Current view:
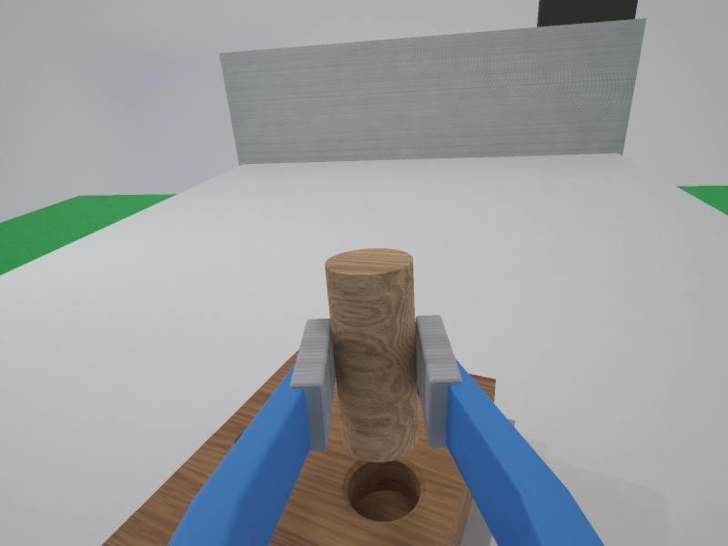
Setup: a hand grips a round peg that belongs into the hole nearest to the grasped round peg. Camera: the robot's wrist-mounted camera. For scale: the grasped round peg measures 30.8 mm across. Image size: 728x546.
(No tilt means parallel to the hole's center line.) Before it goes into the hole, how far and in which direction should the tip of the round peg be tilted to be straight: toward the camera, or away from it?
5.5° away from the camera
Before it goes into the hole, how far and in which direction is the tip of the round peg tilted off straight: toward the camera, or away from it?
5.5° toward the camera
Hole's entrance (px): (383, 485)
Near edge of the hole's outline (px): (385, 518)
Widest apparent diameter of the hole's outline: 74 px
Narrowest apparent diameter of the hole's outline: 62 px
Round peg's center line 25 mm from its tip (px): (376, 381)
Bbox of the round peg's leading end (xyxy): [342, 411, 418, 462]
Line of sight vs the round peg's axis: 51.3 degrees
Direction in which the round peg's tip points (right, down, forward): [0.07, 0.94, 0.33]
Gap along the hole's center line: 29.0 mm
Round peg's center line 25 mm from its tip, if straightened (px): (377, 384)
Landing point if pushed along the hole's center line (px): (383, 485)
